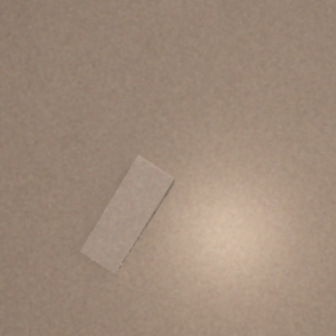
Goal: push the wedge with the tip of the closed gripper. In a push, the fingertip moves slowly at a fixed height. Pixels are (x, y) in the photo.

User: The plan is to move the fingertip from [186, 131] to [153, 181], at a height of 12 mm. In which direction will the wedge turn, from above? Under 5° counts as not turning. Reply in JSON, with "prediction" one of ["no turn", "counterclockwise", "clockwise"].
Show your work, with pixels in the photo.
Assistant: In the photo, it goes mostly down.
The center of mass is at [135, 203].
The push's line passes through the center of mass.
Pushing down, through the center of mass, slides it with almost no turn.
Answer: {"prediction": "no turn"}
